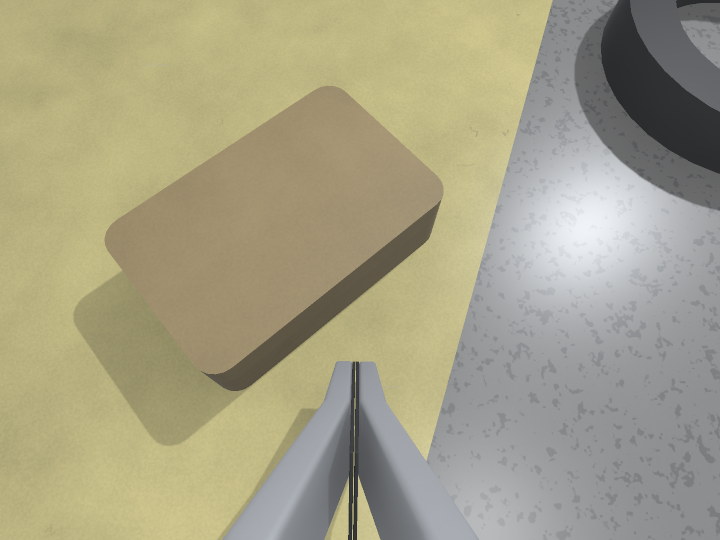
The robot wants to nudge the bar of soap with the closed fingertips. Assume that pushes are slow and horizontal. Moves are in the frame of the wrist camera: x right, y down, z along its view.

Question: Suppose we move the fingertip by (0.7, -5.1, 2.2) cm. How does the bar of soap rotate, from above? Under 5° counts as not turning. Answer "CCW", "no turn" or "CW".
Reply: CCW

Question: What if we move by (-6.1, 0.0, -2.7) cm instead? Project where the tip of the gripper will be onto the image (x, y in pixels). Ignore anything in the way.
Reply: (91, 425)

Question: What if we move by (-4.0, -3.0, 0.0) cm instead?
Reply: (215, 290)

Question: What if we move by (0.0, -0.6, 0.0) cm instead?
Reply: (355, 374)

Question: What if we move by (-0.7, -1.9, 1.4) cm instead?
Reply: (332, 324)
